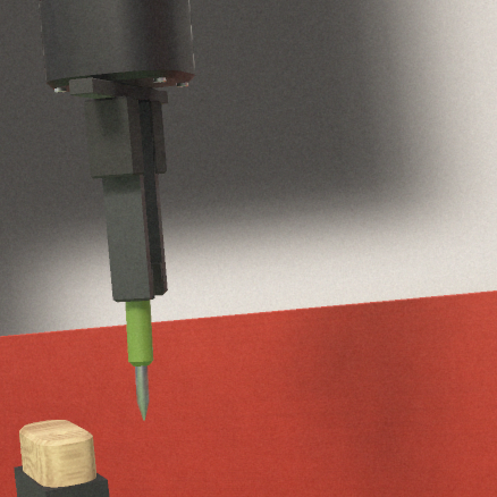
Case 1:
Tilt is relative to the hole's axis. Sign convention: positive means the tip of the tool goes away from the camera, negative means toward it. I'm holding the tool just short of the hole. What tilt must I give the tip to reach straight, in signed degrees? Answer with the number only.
5
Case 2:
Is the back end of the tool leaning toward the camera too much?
No
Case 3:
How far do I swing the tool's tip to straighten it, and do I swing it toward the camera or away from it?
5°, away from the camera
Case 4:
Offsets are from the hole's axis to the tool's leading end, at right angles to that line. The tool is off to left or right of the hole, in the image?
Right
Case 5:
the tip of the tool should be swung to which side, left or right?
right
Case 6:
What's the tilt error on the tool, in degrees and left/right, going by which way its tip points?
2° left
